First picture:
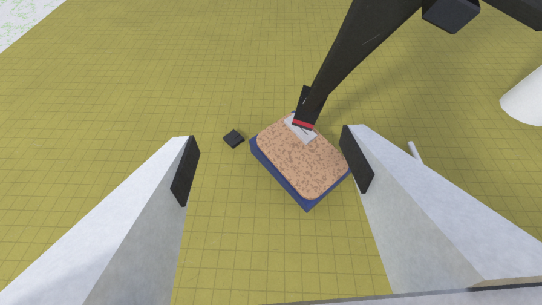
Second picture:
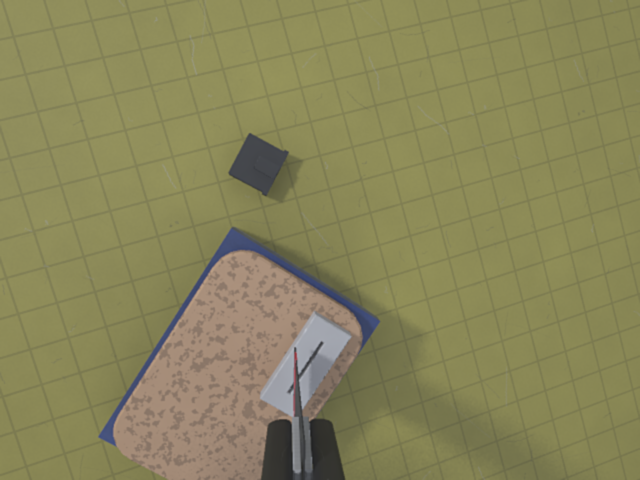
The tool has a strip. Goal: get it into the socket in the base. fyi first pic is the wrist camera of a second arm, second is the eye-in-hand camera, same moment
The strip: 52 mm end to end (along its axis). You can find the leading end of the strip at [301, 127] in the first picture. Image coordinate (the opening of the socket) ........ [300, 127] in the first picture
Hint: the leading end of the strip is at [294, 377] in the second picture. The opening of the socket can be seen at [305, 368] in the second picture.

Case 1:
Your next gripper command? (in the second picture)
Roll the strip 32 degrees clockwise, as seen from its back end. Move the strip 0.004 m right. Then push it straight in.
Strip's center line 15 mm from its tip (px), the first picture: [304, 118]
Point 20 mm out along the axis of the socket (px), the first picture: [304, 115]
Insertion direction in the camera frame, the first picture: [-0.06, 0.44, 0.89]
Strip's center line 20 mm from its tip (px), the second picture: [297, 409]
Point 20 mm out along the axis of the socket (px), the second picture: [309, 396]
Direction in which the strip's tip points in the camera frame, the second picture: [-0.09, -0.14, 0.99]
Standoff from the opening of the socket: 0.005 m
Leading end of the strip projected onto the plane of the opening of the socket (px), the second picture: [294, 370]
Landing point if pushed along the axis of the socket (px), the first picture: [300, 130]
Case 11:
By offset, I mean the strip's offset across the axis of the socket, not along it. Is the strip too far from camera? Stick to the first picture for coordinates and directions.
No
